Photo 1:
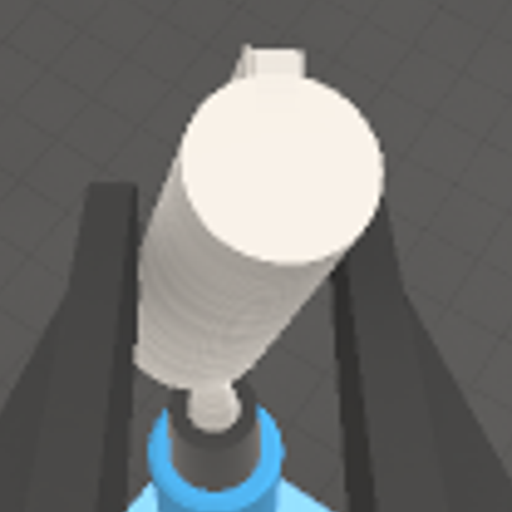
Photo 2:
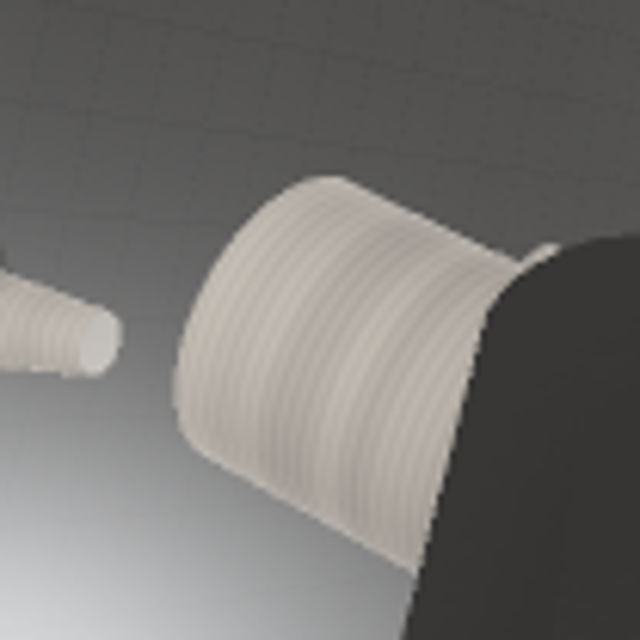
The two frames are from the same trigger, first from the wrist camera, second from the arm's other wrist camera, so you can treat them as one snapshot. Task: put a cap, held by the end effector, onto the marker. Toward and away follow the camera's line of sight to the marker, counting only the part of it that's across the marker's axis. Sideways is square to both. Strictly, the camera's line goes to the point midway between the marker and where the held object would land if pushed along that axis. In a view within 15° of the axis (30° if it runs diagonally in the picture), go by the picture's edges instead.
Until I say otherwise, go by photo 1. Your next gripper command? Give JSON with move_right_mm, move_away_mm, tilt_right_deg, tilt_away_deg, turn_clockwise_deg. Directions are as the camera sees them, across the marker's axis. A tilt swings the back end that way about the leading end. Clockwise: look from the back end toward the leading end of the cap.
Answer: {"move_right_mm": 1.2, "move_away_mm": -2.4, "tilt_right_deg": -9, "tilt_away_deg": 8, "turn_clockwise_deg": 0}
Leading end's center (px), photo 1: (193, 319)
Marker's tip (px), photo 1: (212, 377)
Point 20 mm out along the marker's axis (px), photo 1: (208, 279)
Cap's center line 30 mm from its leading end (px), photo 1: (268, 191)
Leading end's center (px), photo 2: (273, 313)
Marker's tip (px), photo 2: (100, 343)
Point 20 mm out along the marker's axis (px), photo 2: (539, 446)
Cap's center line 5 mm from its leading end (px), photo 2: (372, 365)
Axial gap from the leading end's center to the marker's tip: 7.0 mm
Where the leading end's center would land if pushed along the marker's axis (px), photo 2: (130, 282)
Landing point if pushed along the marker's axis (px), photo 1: (195, 351)
